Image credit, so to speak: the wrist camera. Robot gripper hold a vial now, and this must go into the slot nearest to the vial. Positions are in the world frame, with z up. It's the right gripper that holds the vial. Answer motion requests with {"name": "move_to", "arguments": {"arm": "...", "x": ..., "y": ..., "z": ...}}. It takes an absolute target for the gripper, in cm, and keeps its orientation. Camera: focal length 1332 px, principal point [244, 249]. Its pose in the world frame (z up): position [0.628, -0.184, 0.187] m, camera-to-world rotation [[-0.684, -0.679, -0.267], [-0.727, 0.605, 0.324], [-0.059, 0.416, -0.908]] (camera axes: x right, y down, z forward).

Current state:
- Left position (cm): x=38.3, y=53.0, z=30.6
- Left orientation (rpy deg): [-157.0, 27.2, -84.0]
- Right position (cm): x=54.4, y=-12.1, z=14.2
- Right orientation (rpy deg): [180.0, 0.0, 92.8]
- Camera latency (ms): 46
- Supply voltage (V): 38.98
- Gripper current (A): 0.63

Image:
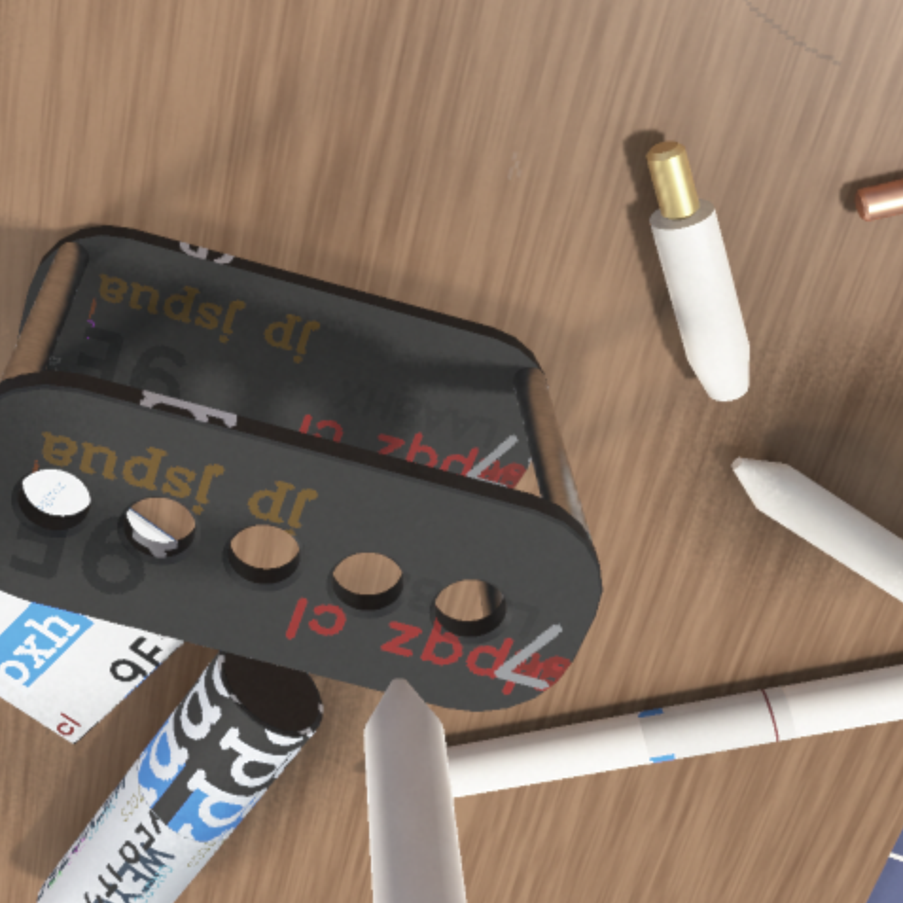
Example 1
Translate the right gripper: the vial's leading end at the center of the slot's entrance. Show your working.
Now at x=54.4, y=-12.1, z=14.2
Move by x=-0.1, y=0.4, z=-2.2
x: 54.4 - 0.1 = 54.3
y: -12.1 + 0.4 = -11.7
z: 14.2 - 2.2 = 12.0
=> {"name": "move_to", "arguments": {"arm": "right", "x": 54.3, "y": -11.7, "z": 12.0}}
